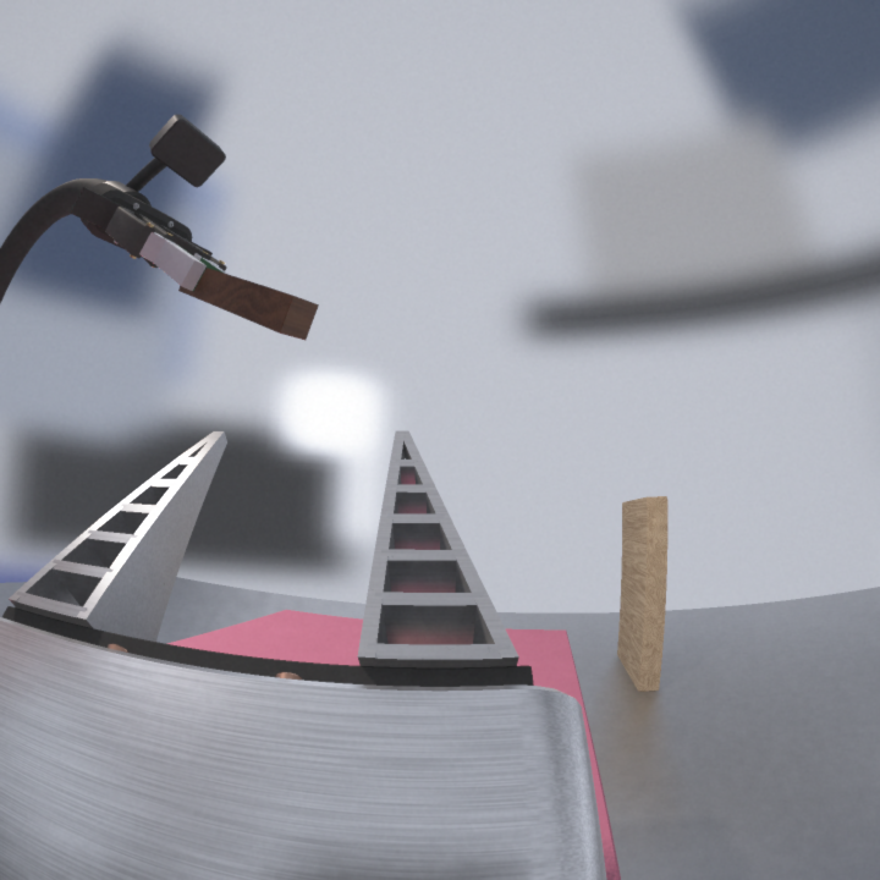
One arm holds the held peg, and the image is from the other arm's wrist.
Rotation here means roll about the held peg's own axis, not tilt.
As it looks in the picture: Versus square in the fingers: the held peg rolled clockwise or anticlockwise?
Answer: anticlockwise
